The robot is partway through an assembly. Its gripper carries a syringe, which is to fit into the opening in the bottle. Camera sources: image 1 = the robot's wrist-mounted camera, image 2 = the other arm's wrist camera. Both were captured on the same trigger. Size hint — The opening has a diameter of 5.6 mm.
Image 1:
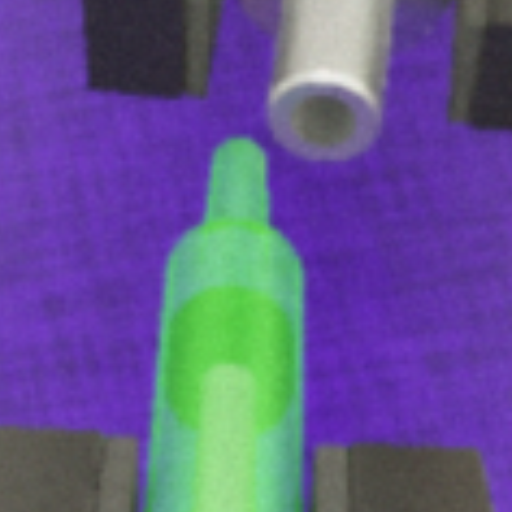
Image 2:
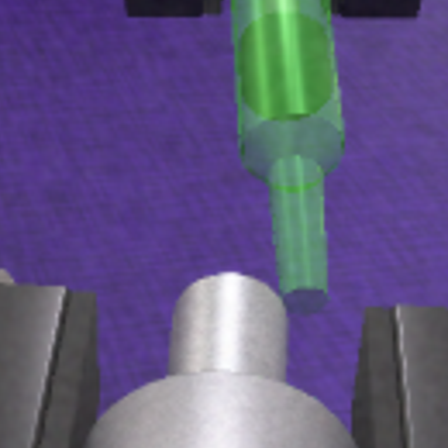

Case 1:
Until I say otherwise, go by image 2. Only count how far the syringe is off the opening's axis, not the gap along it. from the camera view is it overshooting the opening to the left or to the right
to the right
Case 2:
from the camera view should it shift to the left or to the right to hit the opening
to the left
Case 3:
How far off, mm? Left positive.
-6.4 mm
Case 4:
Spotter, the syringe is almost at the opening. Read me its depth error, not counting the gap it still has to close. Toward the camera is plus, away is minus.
-1.5 mm
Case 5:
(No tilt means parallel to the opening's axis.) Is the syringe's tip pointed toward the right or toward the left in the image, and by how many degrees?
Toward the right, 4°
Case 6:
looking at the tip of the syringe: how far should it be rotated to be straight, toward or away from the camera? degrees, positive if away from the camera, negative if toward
-16°
